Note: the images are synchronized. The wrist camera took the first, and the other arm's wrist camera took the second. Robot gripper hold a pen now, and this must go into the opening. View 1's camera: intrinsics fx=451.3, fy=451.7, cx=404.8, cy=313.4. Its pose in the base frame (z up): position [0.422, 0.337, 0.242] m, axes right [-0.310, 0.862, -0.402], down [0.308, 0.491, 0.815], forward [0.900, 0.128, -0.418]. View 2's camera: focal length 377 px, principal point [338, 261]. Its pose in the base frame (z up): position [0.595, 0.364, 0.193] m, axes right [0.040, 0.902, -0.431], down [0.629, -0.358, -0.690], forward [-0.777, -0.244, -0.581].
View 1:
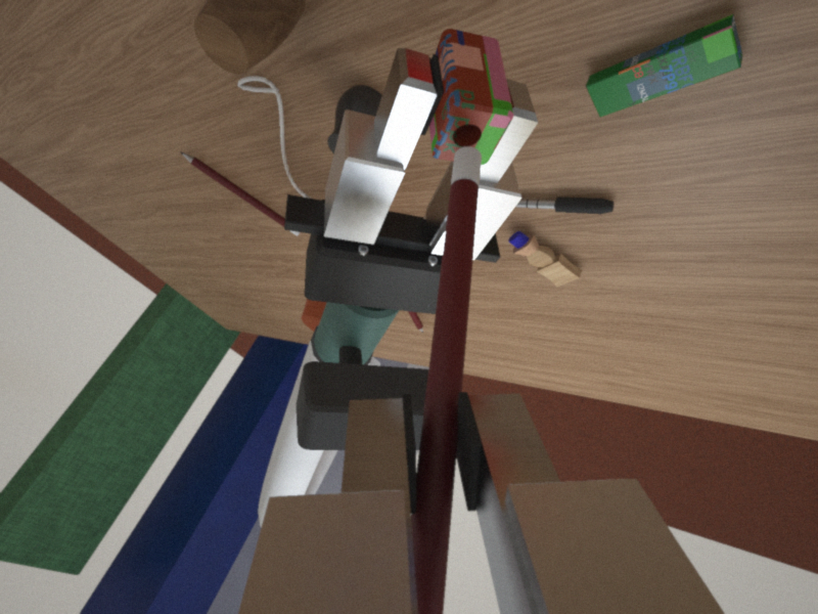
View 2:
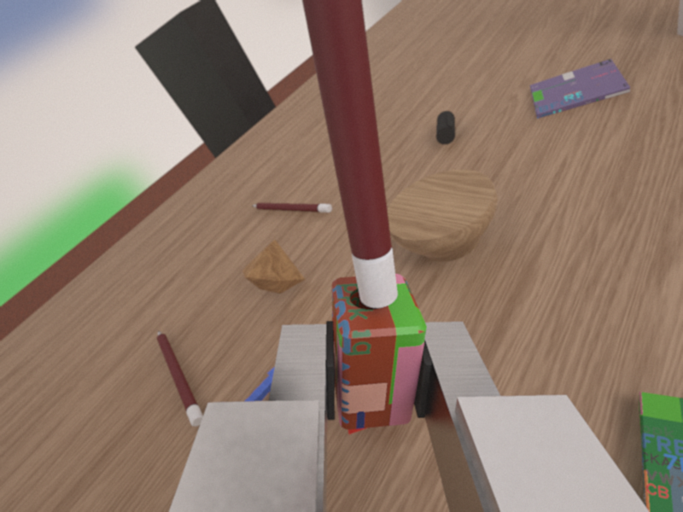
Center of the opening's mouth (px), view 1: [467, 135]
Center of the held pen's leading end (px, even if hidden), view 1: [468, 154]
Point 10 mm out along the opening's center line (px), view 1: [470, 159]
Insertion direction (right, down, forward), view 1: [-0.05, -0.91, 0.42]
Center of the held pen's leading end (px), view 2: [379, 298]
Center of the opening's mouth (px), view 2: [367, 297]
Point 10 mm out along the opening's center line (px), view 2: [369, 264]
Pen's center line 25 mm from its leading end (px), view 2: [364, 204]
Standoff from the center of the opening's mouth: 3.3 mm
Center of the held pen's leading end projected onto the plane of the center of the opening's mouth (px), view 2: [378, 308]
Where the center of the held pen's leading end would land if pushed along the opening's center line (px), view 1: [467, 147]

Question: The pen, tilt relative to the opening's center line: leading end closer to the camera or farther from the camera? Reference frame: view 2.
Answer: Farther

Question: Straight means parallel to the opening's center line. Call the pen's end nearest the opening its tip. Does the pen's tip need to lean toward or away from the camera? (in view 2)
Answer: It needs to lean toward the camera.

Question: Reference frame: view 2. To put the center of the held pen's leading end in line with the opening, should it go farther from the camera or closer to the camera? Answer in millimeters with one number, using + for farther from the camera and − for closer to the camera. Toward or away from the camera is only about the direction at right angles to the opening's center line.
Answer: 4.0

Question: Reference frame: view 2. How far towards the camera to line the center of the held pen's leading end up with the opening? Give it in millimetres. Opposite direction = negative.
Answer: -4.0

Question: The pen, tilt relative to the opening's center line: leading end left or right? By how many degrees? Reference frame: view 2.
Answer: 10° right

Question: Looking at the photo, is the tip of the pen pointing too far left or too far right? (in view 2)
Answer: It's pointing too far right.
